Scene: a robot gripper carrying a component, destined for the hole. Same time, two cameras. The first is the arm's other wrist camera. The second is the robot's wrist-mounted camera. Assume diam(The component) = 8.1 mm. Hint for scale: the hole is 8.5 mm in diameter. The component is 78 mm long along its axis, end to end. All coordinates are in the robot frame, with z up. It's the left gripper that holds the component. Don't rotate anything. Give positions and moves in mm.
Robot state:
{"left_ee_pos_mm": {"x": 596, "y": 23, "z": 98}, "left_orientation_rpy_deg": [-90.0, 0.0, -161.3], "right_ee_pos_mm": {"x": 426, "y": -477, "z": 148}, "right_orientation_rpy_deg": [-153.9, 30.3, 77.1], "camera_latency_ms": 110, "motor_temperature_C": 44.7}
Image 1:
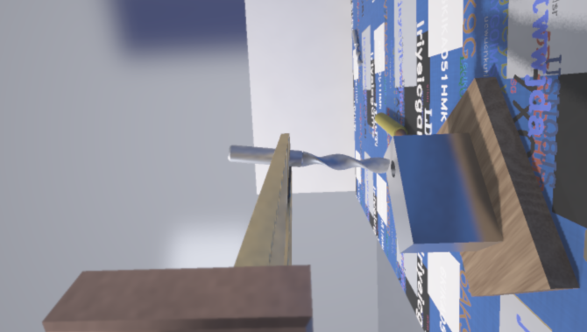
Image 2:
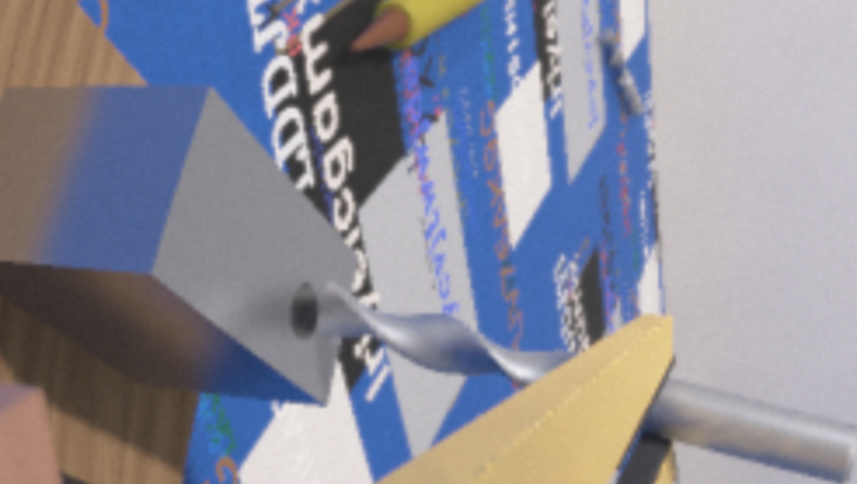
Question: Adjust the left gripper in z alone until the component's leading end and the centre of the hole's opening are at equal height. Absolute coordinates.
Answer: {"x": 596, "y": 23, "z": 96}
